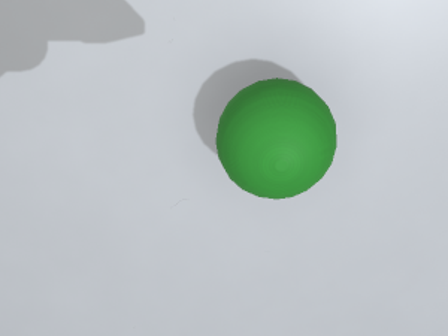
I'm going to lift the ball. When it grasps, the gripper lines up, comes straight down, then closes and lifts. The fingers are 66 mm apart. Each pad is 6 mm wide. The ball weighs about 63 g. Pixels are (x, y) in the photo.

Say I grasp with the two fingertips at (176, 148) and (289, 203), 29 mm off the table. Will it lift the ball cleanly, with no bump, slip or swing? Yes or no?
No
